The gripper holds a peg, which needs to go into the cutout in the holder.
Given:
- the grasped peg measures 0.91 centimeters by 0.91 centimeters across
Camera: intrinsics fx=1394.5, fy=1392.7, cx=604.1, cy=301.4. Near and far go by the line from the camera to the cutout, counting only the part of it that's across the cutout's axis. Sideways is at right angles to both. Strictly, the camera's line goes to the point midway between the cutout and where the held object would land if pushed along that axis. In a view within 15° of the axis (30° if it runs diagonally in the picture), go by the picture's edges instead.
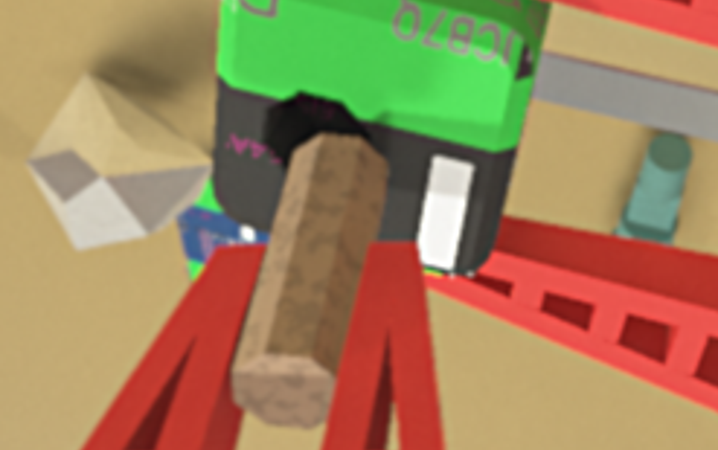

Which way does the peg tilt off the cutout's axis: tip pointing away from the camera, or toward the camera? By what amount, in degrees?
Toward, 3 degrees

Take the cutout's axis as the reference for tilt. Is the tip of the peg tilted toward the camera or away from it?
toward

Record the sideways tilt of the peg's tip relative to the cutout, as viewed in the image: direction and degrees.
Left, 7°

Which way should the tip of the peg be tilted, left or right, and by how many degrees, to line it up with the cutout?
Right, 7 degrees

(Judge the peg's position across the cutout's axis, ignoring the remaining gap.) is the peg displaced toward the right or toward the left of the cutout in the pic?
toward the right

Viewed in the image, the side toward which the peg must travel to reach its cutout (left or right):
Left

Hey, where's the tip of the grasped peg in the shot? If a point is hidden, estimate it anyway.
(341, 172)

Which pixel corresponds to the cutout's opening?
(316, 140)

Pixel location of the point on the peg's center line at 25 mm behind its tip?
(297, 355)

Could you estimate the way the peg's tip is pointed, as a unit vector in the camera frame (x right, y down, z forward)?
[0.02, -0.70, 0.71]

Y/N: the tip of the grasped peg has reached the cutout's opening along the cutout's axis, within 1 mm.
No

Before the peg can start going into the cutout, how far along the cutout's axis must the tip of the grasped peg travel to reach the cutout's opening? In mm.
4.4 mm

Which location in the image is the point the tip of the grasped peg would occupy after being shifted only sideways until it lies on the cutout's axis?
(305, 163)

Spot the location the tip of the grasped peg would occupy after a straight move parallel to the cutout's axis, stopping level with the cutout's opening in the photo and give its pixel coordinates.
(351, 148)

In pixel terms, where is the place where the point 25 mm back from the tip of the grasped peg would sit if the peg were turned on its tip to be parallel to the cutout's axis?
(270, 332)
